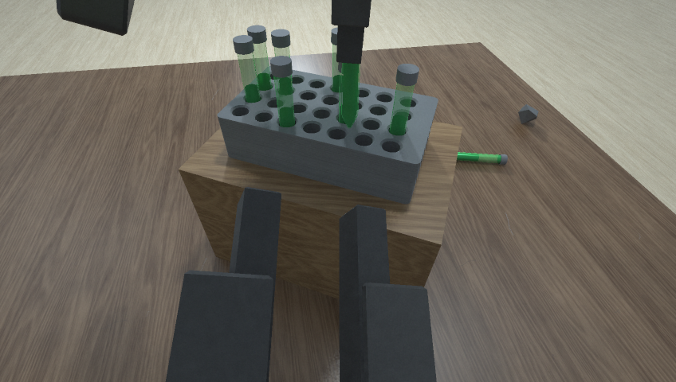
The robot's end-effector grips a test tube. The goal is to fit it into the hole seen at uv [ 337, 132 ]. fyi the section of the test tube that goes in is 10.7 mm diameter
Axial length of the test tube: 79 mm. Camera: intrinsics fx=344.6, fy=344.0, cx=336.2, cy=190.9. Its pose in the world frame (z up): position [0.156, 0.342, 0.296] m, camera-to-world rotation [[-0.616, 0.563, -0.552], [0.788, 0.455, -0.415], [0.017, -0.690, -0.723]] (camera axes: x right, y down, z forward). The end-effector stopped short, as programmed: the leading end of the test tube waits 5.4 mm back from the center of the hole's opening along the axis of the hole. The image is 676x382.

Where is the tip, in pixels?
(349, 127)
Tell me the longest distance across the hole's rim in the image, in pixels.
18 px
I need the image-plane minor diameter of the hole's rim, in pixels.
11 px
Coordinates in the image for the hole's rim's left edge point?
(328, 132)
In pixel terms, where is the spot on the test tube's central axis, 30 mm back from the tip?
(350, 83)
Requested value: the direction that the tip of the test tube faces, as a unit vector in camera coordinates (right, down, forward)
[0.00, 0.77, 0.64]
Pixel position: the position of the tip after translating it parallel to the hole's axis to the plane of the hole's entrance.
(348, 134)
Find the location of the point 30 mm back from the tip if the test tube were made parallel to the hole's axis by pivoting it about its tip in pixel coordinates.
(351, 85)
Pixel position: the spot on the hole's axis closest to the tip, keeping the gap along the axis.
(337, 126)
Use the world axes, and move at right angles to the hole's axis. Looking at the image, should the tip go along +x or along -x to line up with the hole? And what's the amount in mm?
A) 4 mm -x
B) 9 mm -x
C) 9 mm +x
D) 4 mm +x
D
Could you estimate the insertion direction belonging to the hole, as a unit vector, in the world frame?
[0.00, 0.00, -1.00]
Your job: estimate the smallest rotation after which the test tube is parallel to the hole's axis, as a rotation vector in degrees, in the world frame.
[-5, 5, 0]
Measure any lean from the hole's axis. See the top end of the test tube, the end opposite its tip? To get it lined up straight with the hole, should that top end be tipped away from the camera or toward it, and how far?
Toward the camera, 7 degrees.
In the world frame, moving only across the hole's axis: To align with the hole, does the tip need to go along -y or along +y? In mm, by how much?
-y, 7 mm
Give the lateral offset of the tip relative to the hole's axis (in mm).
8 mm
